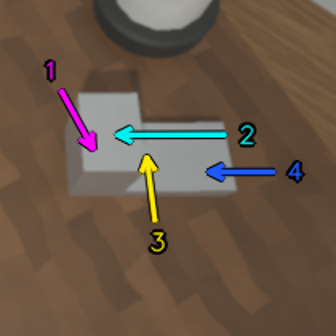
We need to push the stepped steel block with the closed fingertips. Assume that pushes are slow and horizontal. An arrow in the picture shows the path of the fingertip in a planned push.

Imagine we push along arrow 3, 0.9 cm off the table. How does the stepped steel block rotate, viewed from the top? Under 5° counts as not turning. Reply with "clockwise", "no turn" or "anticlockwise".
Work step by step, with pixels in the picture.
The push goes from (154, 220) to (146, 157).
In the picture, it goes mostly up.
The center of mass is at (124, 151). Projected to the push's height, it's at (119, 158).
The push's line passes right of the center of mass.
Pushing up, right of the center of mass, turns it counterclockwise.
Answer: anticlockwise
